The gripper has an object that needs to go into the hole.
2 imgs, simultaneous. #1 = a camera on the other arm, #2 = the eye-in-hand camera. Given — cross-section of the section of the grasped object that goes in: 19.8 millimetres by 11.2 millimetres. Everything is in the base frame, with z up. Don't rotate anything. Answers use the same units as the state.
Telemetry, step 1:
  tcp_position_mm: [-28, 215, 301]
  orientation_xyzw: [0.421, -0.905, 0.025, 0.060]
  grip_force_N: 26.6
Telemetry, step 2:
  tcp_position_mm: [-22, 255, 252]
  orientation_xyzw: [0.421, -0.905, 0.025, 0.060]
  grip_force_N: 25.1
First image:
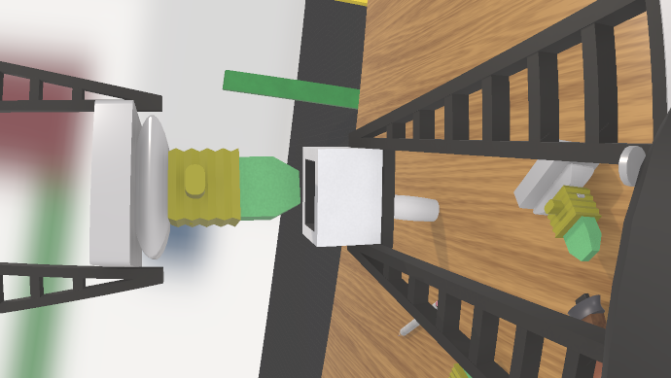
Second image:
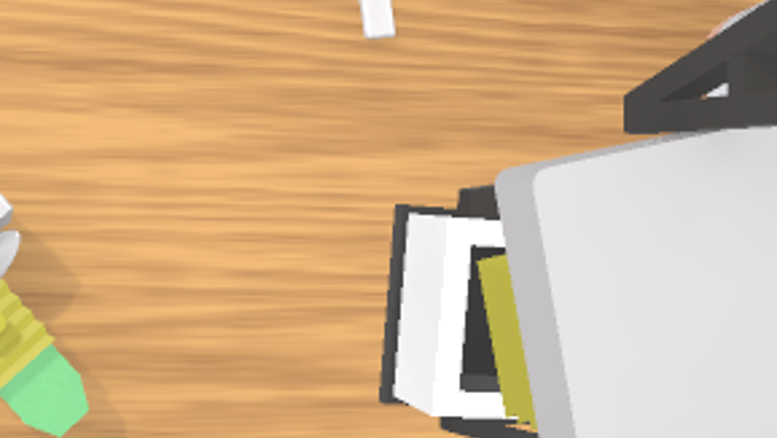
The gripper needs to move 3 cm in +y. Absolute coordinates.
[-22, 285, 252]
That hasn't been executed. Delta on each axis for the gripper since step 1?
[6, 40, -49]
